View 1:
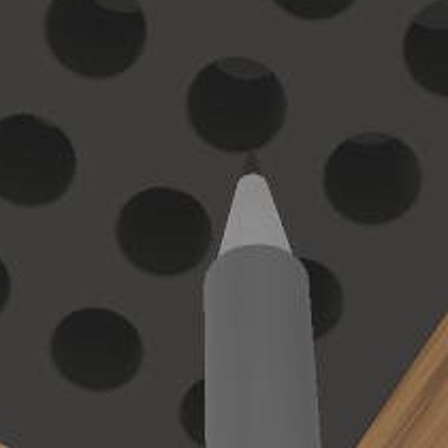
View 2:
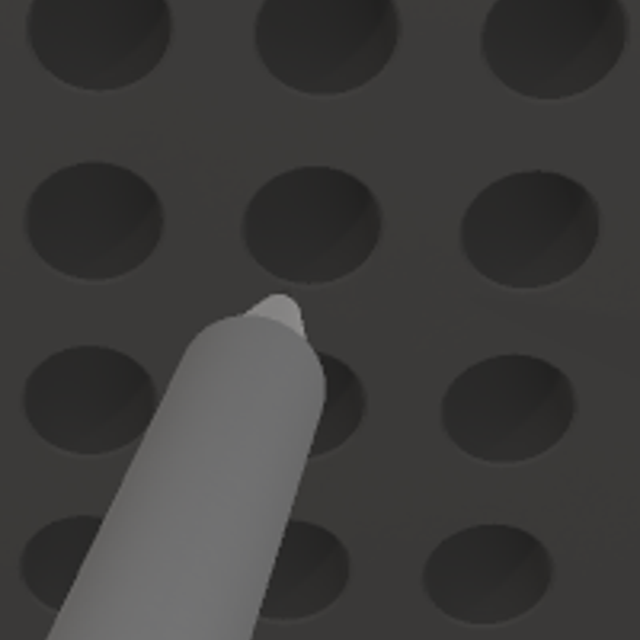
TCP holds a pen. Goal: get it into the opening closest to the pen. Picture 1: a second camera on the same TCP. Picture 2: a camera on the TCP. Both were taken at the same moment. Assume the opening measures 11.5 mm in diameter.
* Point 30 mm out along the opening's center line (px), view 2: (345, 441)
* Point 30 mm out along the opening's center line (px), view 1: (220, 201)
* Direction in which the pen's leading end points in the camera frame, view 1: [-0.04, -0.69, 0.72]
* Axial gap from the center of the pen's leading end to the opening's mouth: 11.1 mm
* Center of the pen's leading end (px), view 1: (251, 155)
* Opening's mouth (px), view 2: (312, 228)
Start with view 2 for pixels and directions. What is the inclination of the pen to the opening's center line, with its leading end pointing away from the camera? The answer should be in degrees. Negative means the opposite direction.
+16
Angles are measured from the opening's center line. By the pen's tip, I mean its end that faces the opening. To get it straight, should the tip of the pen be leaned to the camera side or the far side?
Lean it 16° to the camera side.
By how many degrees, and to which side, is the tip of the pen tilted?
9° to the right
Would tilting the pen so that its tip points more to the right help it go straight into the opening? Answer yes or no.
no
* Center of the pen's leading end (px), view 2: (288, 292)
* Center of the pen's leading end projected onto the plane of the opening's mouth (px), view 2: (278, 220)
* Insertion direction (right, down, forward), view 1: [0.03, -0.44, 0.90]
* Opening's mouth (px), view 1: (236, 106)
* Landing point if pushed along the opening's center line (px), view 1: (255, 123)
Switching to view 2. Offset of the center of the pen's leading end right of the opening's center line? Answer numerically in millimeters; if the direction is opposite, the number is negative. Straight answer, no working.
-2.7
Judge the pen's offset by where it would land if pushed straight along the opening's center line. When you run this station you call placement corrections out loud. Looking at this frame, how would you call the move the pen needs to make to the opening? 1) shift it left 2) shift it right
2
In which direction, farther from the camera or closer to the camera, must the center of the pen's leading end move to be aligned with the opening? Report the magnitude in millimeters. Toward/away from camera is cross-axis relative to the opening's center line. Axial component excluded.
Farther, 1.2 mm
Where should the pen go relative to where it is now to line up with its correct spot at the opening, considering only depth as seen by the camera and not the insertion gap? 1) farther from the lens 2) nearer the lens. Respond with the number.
1
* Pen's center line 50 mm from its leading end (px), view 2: (186, 549)
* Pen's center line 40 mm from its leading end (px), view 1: (261, 418)
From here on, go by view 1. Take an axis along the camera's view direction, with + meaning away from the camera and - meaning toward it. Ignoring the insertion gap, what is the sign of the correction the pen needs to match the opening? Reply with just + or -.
-
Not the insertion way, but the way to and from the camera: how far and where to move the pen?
1.7 mm closer to the camera
